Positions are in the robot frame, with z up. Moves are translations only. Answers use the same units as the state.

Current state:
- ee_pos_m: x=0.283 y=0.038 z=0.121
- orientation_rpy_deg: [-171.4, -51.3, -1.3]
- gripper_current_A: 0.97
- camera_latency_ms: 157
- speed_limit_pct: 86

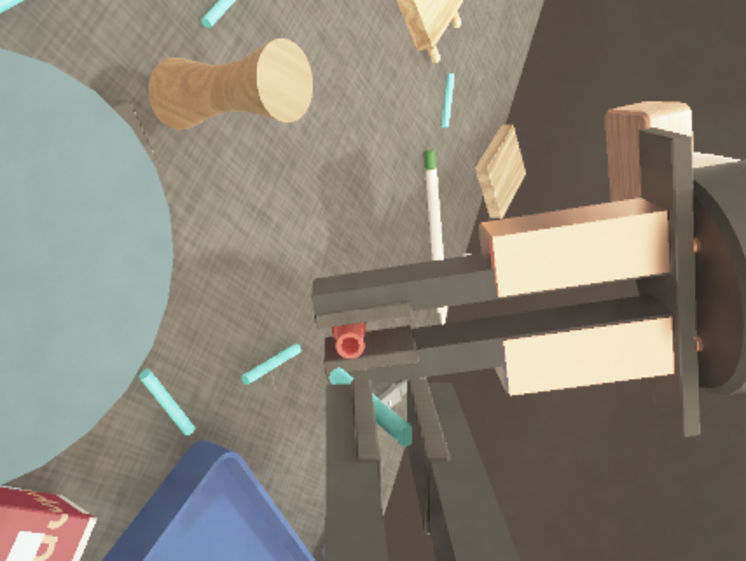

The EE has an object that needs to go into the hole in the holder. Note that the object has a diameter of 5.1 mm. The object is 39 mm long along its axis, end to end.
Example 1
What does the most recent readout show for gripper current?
0.97 A

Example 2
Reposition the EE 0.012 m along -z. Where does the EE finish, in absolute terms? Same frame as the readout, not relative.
x=0.283 y=0.038 z=0.109
